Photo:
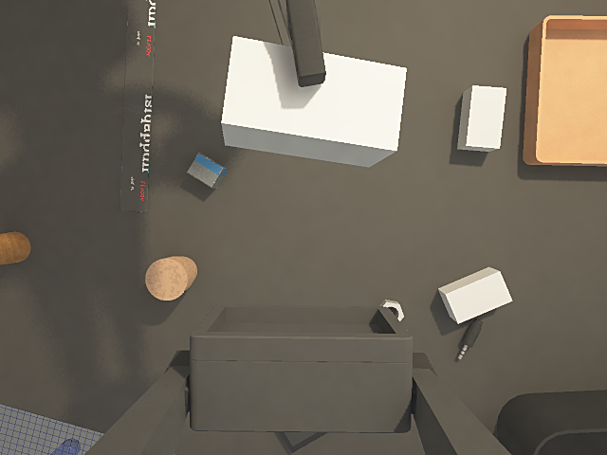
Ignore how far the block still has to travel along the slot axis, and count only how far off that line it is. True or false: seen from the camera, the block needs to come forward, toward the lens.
True

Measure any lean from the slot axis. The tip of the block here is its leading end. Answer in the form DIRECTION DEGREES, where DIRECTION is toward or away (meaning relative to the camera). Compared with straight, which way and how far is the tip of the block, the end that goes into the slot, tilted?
toward 6

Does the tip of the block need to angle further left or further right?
Further right

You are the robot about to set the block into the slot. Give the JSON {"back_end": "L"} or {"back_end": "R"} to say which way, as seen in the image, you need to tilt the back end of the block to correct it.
{"back_end": "L"}
